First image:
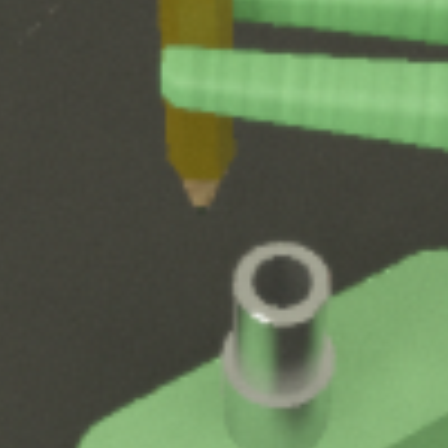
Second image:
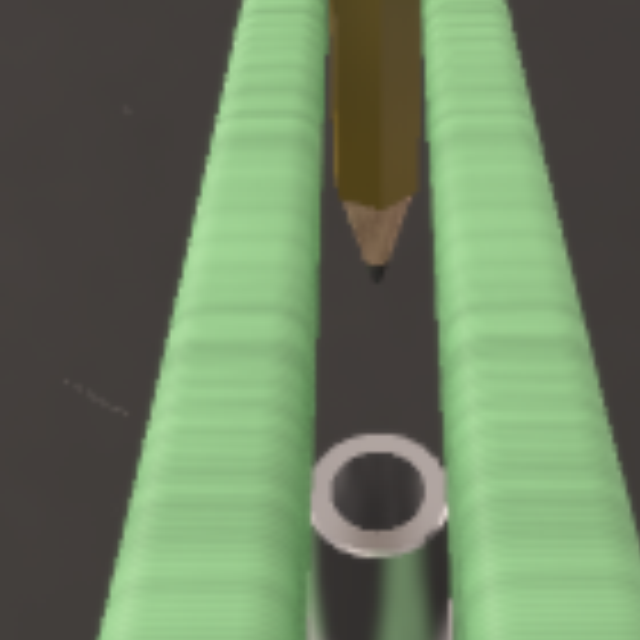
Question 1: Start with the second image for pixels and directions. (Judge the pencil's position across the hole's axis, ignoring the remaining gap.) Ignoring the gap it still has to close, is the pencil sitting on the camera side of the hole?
No
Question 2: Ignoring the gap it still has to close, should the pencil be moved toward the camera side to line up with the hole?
Yes
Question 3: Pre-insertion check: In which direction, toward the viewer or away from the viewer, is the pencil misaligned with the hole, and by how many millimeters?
Away from the viewer, 12.5 mm
